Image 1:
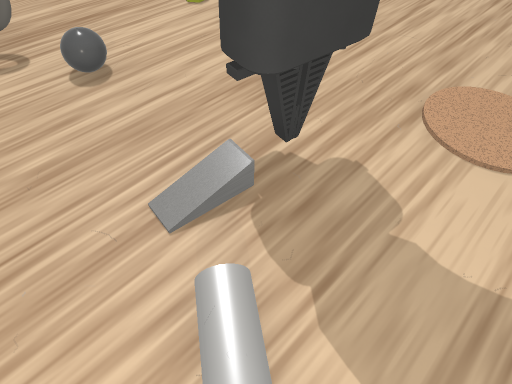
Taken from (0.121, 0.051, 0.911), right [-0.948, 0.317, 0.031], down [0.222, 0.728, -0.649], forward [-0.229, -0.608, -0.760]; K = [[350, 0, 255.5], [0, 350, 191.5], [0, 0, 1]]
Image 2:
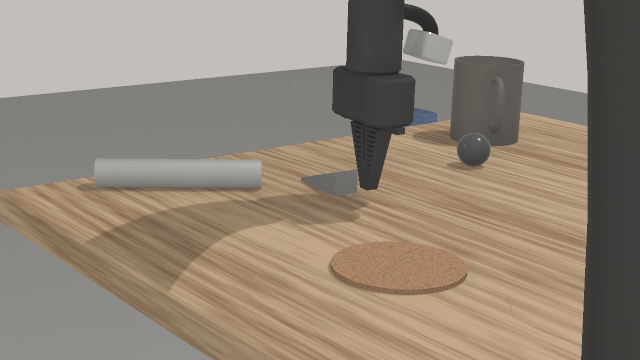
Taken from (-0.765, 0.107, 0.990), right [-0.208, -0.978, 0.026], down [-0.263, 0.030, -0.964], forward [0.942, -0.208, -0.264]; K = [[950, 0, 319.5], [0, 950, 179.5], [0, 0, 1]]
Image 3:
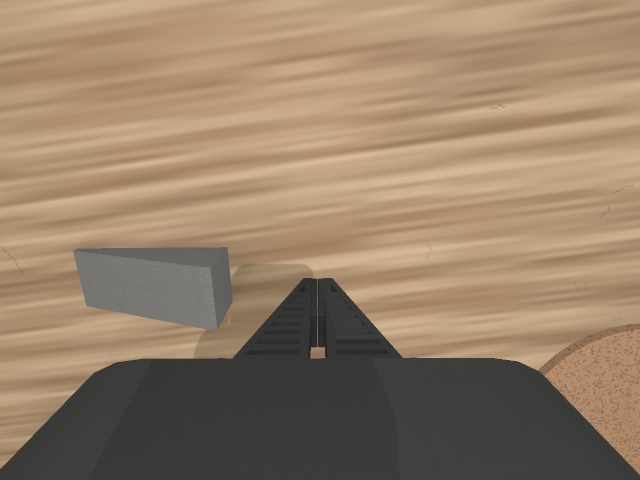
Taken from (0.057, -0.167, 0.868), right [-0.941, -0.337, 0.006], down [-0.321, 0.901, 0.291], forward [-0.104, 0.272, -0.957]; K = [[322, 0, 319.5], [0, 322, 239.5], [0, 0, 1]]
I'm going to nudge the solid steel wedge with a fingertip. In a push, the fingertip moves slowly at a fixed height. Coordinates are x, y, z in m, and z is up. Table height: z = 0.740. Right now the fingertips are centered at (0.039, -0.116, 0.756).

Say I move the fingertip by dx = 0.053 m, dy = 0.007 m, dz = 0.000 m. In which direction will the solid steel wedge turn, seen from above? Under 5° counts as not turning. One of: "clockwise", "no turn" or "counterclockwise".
counterclockwise
